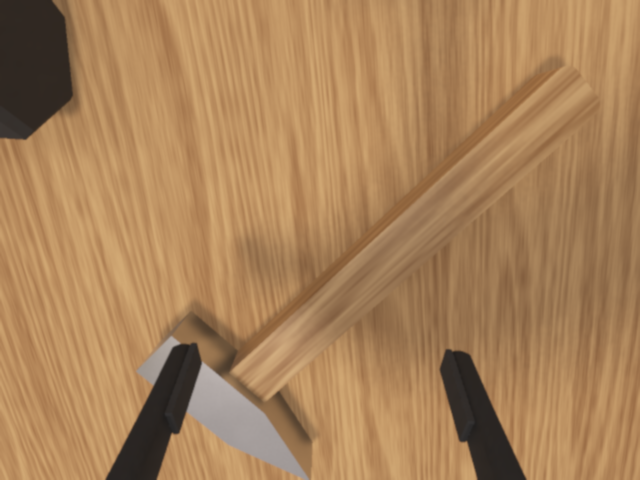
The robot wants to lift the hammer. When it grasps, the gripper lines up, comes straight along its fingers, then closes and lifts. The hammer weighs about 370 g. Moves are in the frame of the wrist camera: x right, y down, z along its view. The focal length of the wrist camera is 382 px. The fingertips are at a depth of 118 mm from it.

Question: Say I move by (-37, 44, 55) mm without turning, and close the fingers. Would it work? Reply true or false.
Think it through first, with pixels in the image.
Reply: Open fingertips: (156, 413) and (321, 418)
Their height above the table: 19 mm
Way in: clear.
The fingers overlap it by 7 mm from their tips.
Width at the pads: 39 mm
Once gripped, the pads press on it about 10° from head-on.
Weight: about 370 g
Center of mass: (244, 375)
The pads can hold that.
Answer: true

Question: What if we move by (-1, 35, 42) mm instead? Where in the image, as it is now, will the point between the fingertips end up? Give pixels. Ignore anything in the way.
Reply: (317, 408)
